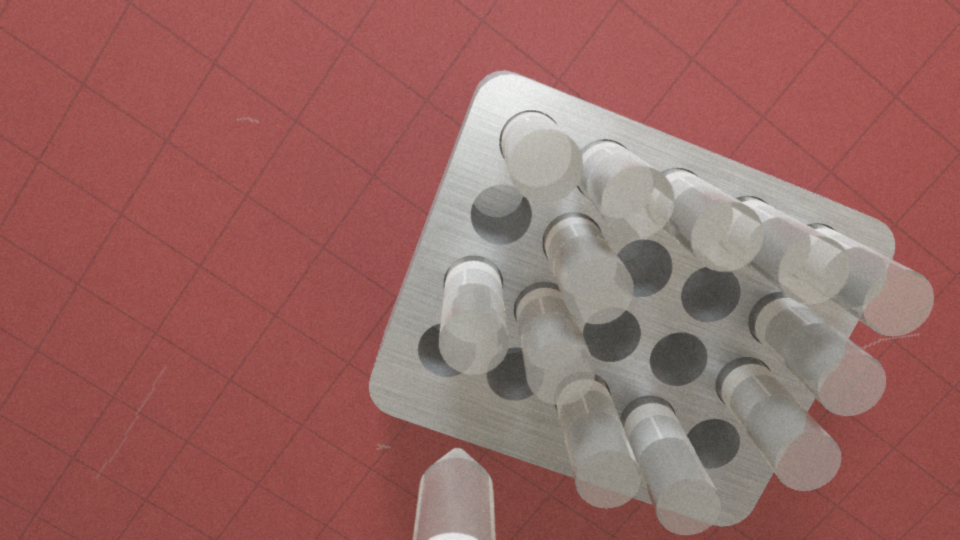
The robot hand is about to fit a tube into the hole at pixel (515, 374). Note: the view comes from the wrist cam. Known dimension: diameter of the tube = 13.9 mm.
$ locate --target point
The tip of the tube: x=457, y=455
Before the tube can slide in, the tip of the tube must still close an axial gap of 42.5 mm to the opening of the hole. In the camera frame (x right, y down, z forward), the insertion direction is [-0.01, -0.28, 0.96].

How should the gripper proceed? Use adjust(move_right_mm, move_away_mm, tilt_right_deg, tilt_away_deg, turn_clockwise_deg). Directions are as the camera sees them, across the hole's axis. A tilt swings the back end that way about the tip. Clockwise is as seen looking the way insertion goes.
adjust(14.0, 1.9, 0, 0, 0)

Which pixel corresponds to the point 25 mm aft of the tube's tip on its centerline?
x=454, y=531

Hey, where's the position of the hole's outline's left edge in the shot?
x=486, y=375

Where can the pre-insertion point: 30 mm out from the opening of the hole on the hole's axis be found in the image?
x=522, y=430

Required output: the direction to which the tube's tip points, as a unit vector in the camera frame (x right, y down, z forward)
[-0.01, -0.28, 0.96]

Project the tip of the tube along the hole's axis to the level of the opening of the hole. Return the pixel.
x=460, y=370
